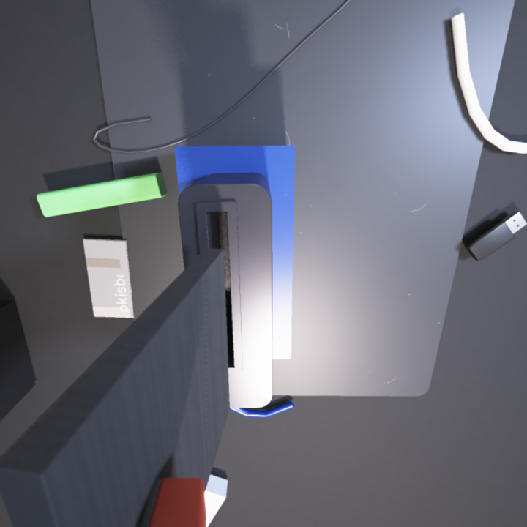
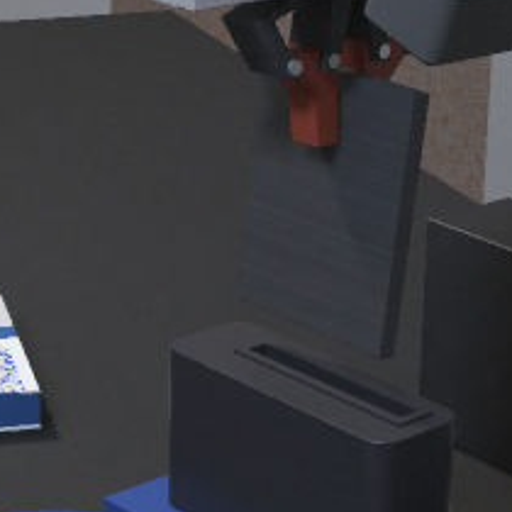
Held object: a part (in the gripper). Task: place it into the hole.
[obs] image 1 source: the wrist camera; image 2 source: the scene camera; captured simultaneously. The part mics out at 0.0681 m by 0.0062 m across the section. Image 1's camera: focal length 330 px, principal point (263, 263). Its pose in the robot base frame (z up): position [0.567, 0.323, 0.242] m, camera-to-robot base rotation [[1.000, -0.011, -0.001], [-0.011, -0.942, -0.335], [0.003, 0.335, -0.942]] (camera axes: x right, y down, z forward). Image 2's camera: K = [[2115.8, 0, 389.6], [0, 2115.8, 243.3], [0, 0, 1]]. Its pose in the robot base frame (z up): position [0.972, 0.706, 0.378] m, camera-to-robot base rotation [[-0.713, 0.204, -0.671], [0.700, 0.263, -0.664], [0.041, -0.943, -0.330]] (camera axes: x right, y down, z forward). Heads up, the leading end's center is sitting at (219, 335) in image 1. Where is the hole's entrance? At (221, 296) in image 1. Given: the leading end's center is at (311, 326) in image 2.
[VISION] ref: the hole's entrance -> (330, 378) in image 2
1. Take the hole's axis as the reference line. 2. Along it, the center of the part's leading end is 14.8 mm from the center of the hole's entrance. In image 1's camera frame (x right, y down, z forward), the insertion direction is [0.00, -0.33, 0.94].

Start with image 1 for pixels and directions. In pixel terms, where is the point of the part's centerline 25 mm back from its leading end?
(198, 379)
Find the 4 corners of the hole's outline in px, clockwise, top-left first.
(206, 211), (226, 211), (234, 367), (217, 368)
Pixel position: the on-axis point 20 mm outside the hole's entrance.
(214, 321)
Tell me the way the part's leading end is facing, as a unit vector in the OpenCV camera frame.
[0.13, -0.34, 0.93]
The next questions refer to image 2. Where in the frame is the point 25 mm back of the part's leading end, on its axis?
(321, 249)
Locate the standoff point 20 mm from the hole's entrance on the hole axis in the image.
(332, 318)
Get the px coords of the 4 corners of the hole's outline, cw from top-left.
(248, 348), (266, 342), (417, 410), (399, 416)
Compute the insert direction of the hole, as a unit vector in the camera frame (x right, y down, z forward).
[-0.04, 0.94, 0.33]
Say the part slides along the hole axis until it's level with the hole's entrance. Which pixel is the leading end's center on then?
(310, 370)
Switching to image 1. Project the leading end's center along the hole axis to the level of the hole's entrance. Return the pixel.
(223, 316)
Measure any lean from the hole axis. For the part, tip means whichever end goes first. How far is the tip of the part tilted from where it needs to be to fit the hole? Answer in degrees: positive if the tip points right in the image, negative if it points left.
+7°
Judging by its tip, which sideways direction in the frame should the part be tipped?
Left
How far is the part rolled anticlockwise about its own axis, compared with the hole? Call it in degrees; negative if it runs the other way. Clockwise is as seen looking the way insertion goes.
-1
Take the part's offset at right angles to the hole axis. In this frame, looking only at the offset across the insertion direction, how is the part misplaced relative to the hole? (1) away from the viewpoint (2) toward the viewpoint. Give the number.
1
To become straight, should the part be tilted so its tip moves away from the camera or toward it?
It should be tilted so its tip moves away from the camera.
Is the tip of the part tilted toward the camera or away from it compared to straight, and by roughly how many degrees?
Toward the camera, 2°
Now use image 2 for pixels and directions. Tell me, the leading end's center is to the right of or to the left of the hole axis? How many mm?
6 mm left
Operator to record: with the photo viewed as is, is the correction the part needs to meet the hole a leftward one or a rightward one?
Rightward
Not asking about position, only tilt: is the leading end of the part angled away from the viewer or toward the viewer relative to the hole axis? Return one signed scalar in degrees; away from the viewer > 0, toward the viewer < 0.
-5
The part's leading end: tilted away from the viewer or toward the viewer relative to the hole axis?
toward
